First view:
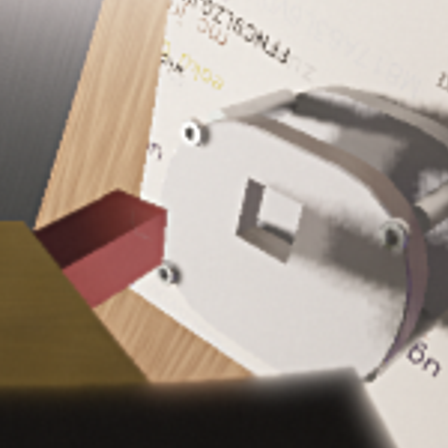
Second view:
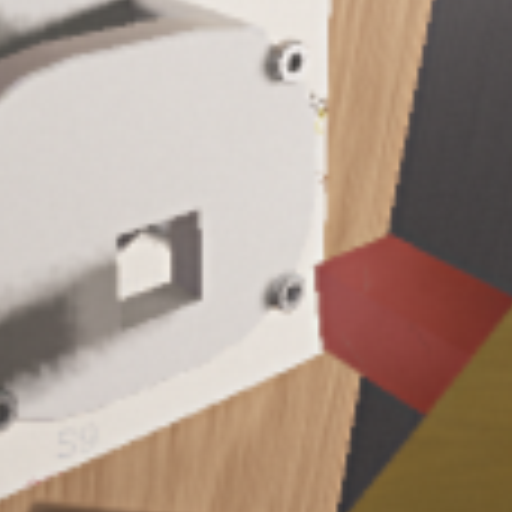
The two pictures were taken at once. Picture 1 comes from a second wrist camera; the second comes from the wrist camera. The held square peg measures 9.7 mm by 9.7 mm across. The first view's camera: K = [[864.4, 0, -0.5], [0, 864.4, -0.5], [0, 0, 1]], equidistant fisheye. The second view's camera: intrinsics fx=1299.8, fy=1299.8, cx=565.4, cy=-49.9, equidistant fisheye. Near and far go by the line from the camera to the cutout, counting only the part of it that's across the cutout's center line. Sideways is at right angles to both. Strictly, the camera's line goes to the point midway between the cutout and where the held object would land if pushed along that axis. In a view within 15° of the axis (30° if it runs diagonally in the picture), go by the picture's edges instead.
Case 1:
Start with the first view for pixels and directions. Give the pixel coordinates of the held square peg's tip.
(140, 226)
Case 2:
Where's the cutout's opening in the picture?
(267, 221)
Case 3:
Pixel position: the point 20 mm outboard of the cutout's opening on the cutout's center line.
(183, 260)
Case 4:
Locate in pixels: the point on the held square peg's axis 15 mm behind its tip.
(74, 264)
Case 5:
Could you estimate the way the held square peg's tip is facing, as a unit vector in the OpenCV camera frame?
[0.72, -0.18, 0.67]
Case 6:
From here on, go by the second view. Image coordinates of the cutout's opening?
(161, 269)
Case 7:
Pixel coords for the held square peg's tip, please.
(355, 291)
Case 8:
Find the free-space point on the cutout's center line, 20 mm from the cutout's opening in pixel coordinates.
(290, 342)
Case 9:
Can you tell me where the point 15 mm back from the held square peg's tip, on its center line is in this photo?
(454, 348)
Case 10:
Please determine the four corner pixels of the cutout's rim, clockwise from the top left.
(116, 236), (200, 208), (203, 299), (122, 331)
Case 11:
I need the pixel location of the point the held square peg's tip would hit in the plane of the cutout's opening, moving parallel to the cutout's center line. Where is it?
(240, 234)
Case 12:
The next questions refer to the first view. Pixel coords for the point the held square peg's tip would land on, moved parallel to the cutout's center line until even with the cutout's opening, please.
(215, 196)
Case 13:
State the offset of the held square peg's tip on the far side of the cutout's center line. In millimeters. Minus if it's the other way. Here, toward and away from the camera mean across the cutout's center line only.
+8.5
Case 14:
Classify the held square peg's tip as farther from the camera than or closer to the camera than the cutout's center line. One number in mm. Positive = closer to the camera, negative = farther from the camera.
-8.5
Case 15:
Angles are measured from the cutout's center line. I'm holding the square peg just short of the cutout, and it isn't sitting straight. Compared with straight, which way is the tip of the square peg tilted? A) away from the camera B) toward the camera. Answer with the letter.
A
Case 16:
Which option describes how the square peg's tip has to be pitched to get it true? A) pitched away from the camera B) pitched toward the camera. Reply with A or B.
B
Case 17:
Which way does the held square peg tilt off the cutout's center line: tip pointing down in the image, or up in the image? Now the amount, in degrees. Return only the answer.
up, 7°
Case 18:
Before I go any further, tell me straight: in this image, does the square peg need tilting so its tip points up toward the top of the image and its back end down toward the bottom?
No
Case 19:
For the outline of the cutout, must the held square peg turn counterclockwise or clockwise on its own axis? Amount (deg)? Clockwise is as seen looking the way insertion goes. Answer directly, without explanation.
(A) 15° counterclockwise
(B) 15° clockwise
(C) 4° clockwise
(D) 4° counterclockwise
C
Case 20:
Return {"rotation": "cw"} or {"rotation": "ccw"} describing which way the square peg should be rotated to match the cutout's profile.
{"rotation": "cw"}
